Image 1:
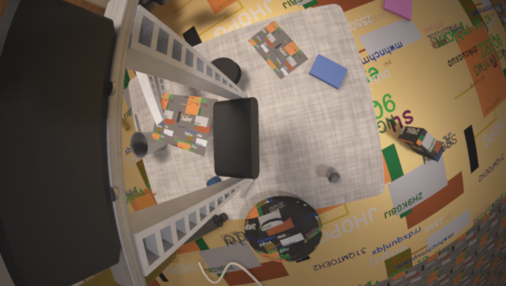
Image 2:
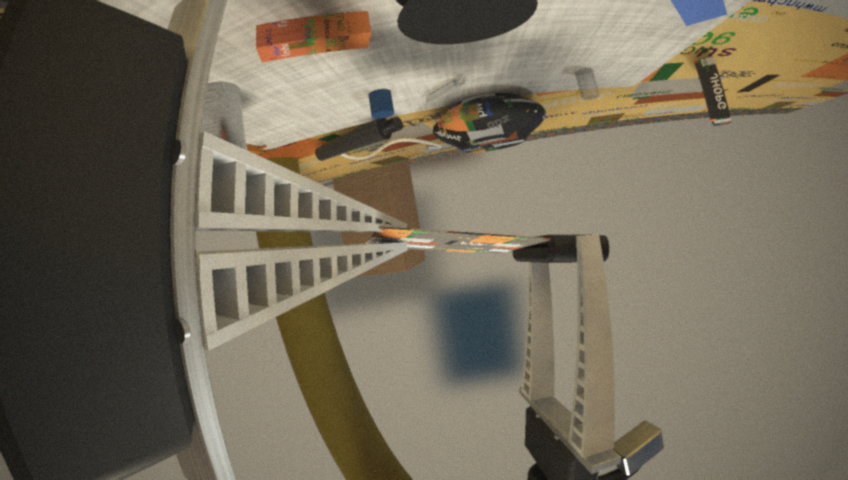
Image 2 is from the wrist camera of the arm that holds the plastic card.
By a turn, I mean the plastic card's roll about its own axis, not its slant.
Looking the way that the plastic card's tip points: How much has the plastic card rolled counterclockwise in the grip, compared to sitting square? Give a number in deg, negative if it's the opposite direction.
10
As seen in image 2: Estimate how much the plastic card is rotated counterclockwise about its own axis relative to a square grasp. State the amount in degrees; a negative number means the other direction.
10
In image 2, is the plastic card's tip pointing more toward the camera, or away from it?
away
